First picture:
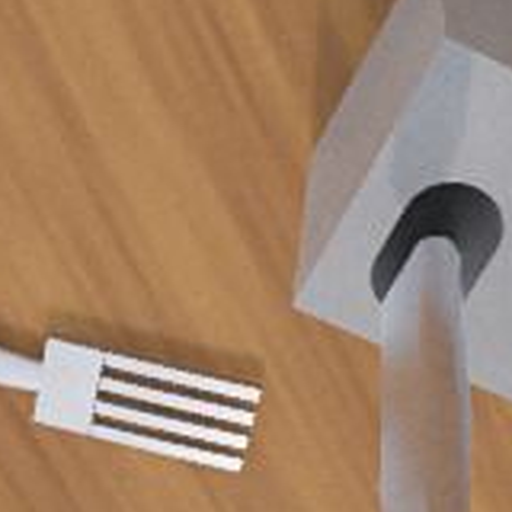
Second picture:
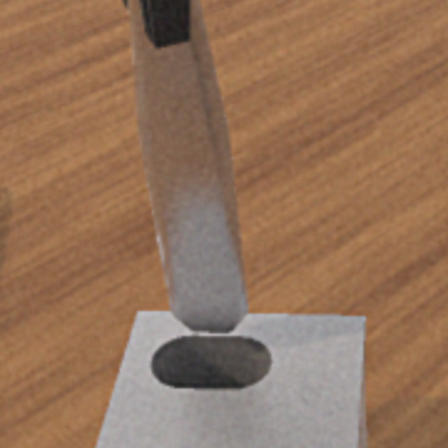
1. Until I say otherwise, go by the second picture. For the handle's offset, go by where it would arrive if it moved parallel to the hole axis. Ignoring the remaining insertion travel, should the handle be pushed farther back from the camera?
No.

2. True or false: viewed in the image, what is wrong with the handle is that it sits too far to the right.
True

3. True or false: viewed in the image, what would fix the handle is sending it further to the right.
False
